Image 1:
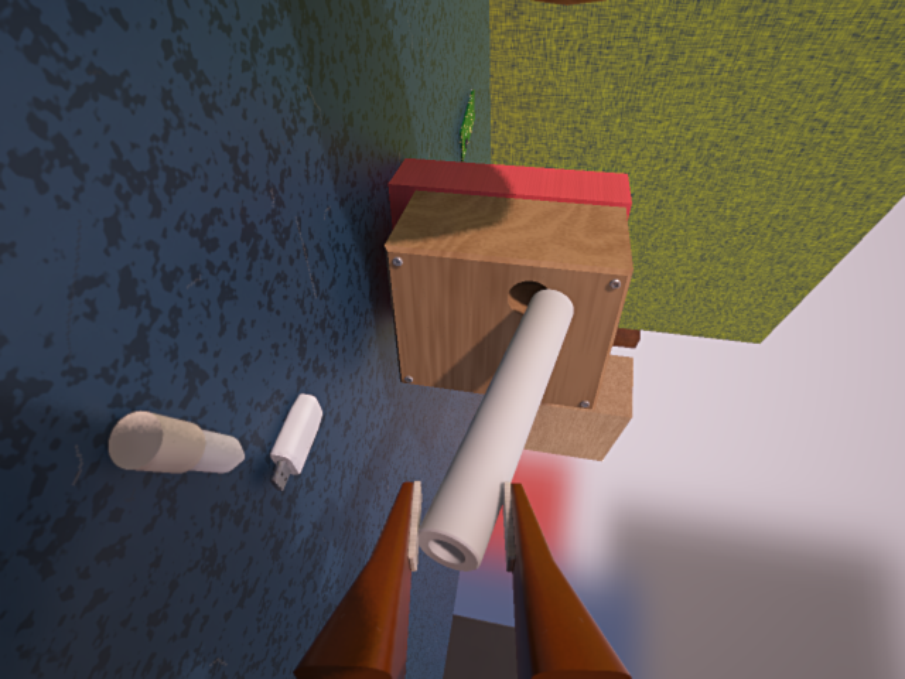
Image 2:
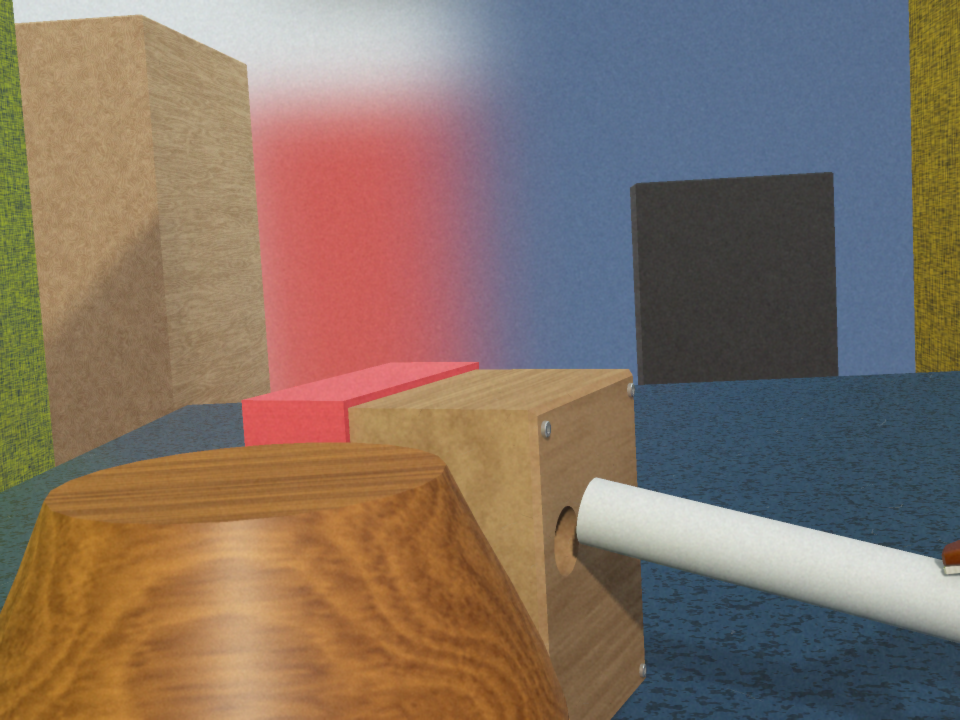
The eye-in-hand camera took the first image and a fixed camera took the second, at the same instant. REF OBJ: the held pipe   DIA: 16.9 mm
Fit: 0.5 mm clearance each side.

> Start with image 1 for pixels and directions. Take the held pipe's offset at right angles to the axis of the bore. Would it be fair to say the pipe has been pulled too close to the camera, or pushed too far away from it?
pulled

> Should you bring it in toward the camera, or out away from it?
Out away from it

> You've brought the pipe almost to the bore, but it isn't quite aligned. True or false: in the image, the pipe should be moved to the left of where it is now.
True

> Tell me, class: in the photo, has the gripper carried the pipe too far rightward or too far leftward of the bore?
It has carried it too far rightward.

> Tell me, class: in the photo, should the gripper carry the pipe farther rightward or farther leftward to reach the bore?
It should carry it farther leftward.

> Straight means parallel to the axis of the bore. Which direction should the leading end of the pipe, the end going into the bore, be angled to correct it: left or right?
left

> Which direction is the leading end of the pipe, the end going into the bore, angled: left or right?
right

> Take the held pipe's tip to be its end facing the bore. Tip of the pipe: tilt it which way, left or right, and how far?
11° to the left
